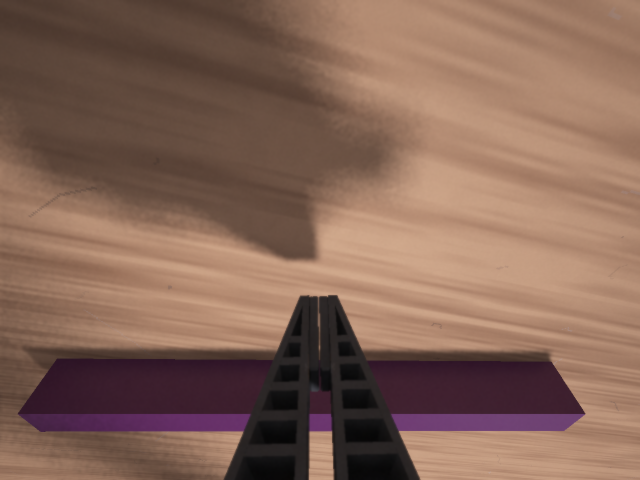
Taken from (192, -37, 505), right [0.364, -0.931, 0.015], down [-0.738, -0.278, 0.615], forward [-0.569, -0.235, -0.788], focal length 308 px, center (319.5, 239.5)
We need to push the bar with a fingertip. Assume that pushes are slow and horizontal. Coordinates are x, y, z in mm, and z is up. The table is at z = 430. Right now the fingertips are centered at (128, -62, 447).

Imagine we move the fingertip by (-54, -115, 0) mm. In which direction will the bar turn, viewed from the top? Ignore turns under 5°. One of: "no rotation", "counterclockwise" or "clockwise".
clockwise

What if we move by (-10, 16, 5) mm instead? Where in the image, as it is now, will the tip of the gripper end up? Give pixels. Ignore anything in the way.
(253, 329)

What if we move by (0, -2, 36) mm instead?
(332, 456)

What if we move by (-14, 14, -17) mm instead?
(263, 285)

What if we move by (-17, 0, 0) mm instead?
(299, 341)

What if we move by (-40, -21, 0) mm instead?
(332, 385)

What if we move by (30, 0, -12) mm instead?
(359, 202)
